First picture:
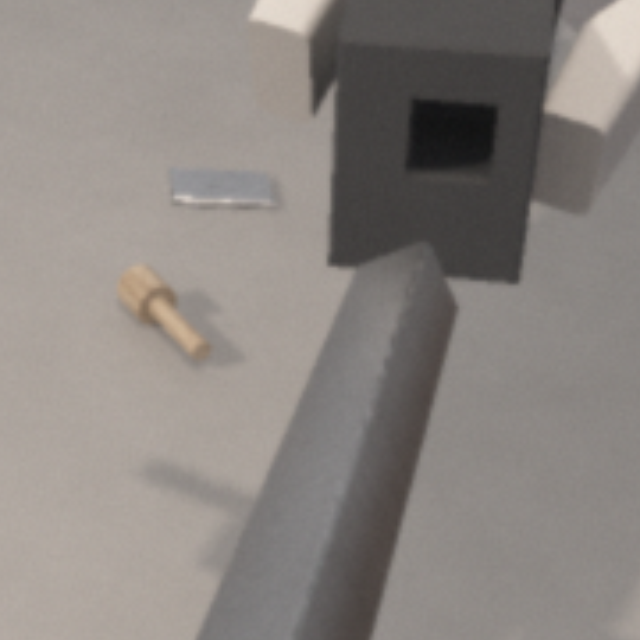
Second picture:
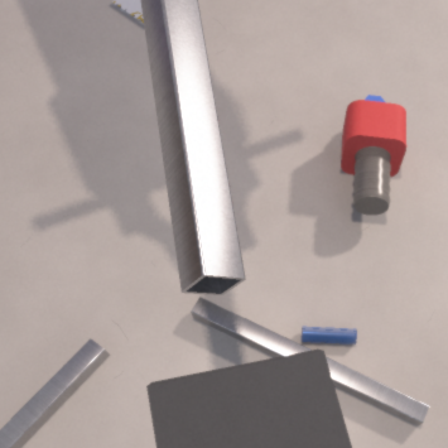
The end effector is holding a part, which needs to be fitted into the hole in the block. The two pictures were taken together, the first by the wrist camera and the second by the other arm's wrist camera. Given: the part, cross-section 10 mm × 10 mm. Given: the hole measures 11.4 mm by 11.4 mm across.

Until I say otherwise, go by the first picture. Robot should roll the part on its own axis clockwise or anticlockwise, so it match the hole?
clockwise
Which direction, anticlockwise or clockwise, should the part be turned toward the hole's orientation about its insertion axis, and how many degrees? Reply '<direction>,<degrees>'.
clockwise,29
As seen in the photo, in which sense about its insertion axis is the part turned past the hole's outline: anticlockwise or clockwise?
anticlockwise
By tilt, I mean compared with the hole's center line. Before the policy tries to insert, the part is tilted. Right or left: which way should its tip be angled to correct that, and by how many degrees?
Left, 3 degrees
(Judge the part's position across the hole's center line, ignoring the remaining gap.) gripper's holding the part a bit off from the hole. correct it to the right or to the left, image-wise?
to the right
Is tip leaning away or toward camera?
away
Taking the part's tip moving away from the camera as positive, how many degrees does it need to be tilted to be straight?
-8°
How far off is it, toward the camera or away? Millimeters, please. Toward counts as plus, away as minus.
-8.2 mm
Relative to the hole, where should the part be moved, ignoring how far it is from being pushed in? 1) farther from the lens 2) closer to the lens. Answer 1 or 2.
2
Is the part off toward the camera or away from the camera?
away from the camera
